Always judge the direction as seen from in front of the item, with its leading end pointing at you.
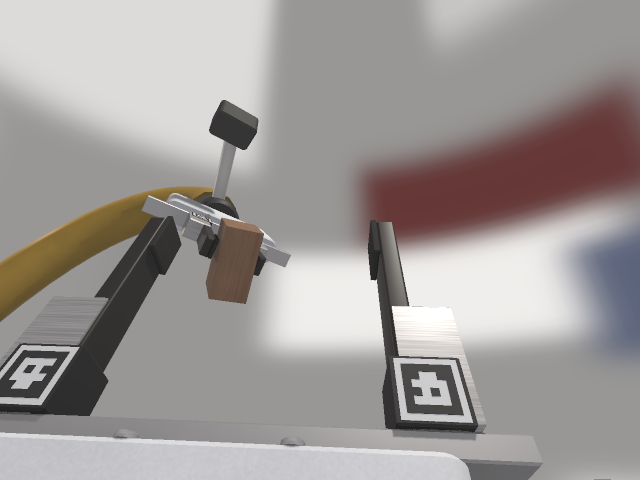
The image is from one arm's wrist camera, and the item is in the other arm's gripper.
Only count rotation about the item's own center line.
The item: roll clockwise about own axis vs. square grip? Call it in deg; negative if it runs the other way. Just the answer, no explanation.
-10.7

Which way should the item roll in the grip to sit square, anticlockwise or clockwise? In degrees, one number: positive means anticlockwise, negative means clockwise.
-10.7
